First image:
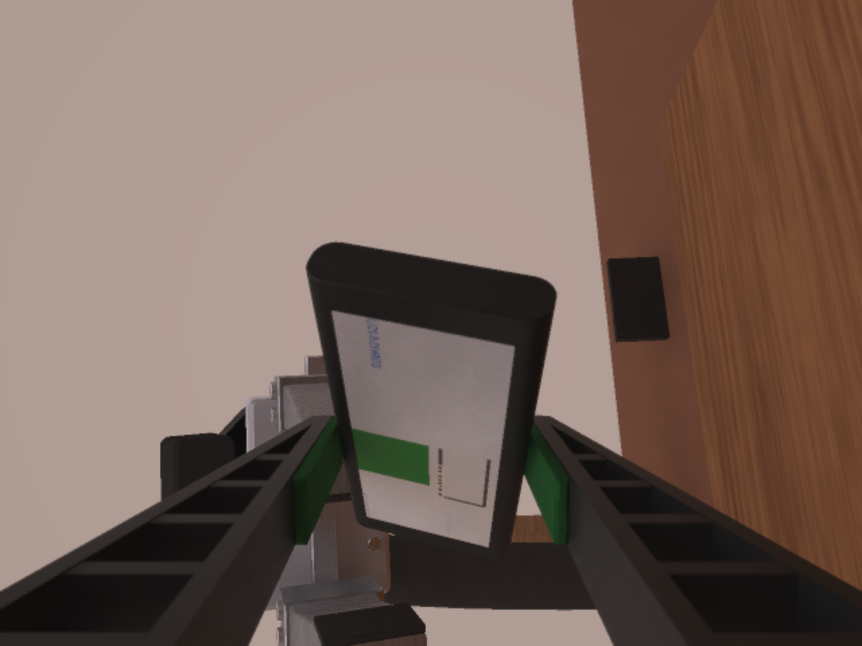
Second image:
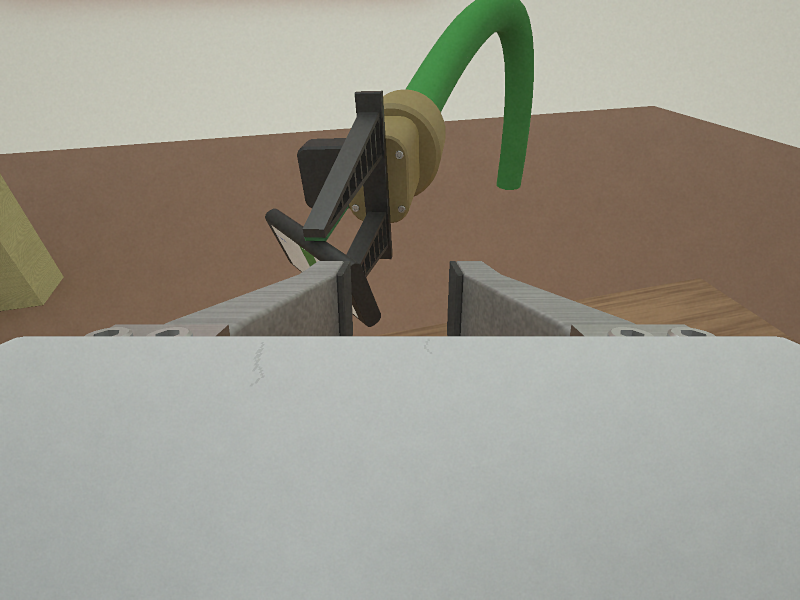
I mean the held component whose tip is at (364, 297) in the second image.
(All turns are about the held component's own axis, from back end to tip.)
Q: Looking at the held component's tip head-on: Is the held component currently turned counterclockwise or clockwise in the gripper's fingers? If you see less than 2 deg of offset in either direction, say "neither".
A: counterclockwise

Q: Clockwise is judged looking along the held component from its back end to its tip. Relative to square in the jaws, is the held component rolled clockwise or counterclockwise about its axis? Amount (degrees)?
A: 15 deg clockwise

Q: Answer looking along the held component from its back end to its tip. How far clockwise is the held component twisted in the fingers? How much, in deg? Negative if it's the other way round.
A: 15

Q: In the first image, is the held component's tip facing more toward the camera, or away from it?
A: away

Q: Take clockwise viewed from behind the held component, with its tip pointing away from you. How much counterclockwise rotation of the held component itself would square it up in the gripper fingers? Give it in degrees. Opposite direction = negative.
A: 15

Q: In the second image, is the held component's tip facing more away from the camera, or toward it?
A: toward
